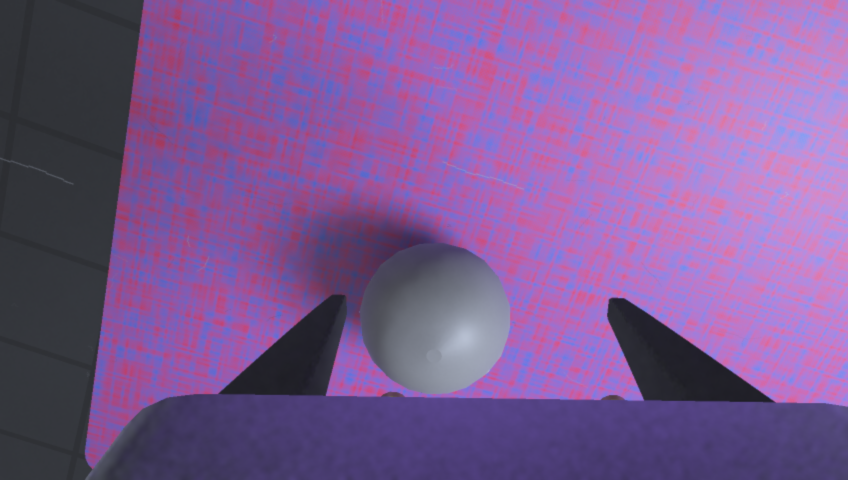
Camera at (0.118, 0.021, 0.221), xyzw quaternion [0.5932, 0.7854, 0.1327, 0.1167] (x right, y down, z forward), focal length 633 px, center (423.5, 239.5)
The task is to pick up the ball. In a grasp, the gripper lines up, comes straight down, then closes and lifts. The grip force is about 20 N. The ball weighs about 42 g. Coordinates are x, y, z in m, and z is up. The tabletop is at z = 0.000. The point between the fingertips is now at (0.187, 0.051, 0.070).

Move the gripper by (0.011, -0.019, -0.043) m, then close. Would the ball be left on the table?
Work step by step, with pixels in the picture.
Open fingertips: (303, 260) and (510, 262)
Their height above the table: 0.027 m
Way in: clear.
The fingers overlap it by 0.017 m from their tips.
They only catch its edge, so the first finger pushes it aside.
Answer: Yes
